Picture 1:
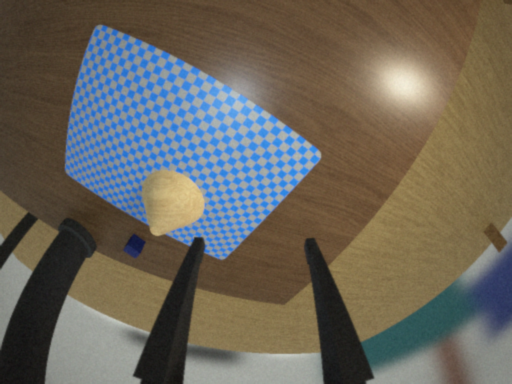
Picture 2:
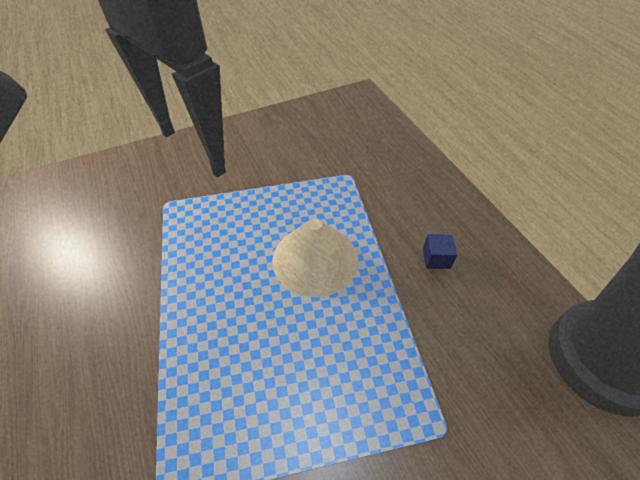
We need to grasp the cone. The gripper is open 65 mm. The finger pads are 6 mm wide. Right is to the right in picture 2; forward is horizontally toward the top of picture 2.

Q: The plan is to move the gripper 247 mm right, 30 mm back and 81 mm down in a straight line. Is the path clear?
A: Yes.
